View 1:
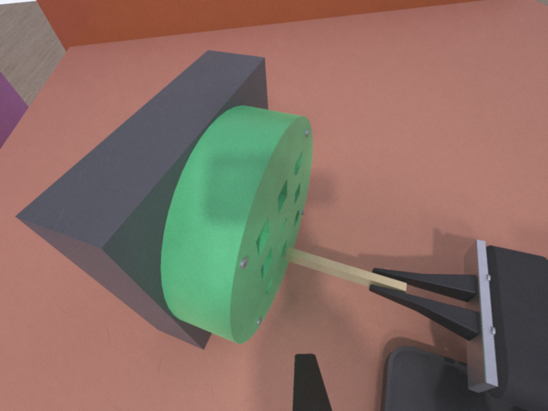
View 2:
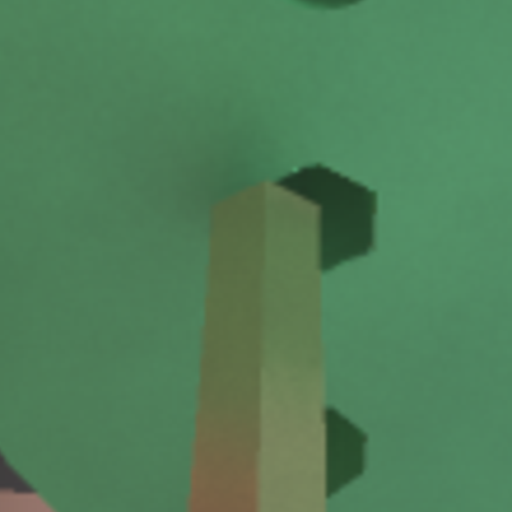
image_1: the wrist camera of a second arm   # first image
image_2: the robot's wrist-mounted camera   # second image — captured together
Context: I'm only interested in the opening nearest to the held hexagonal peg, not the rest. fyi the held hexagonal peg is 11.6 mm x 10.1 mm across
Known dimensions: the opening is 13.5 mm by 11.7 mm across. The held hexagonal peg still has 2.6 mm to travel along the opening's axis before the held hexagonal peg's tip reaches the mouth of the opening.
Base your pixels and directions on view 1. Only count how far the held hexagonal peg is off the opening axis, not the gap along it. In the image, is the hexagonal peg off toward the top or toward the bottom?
Bottom

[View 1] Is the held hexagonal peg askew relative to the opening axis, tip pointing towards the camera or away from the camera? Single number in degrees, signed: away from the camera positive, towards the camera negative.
0

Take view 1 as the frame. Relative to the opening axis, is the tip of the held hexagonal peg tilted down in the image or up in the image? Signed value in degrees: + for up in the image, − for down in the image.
0

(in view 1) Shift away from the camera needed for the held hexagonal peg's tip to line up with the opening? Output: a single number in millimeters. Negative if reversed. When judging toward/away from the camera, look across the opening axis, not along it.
-3.9

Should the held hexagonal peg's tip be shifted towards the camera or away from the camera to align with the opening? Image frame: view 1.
Towards
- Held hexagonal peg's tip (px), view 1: [287, 253]
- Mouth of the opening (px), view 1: [284, 248]
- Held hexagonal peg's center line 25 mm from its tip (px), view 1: [319, 263]
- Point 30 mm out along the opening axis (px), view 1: [323, 260]
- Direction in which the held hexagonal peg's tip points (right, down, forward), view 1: [-0.93, -0.25, 0.25]
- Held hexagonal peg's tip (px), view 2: [264, 230]
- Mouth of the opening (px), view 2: [313, 222]
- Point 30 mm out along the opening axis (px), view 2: [318, 412]
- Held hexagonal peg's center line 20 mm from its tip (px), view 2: [262, 353]
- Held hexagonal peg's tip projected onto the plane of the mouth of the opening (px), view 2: [265, 216]
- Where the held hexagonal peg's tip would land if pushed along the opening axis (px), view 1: [284, 252]

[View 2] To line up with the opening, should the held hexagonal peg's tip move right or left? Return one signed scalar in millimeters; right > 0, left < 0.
4.8

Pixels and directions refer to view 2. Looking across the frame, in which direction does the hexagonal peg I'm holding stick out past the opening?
To the left.
